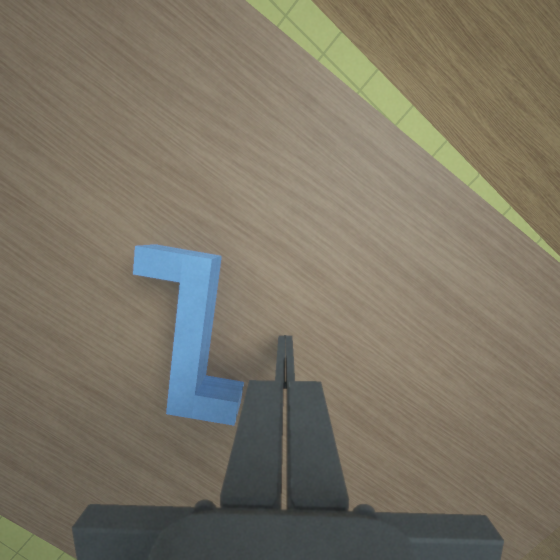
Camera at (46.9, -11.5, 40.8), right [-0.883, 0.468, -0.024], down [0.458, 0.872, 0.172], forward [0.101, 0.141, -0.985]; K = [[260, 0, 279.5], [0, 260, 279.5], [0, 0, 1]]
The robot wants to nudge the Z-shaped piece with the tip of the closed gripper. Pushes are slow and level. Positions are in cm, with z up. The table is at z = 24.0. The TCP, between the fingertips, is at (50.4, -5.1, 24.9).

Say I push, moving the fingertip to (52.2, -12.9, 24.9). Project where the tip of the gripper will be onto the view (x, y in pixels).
(199, 254)

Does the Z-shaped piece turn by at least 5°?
Yes
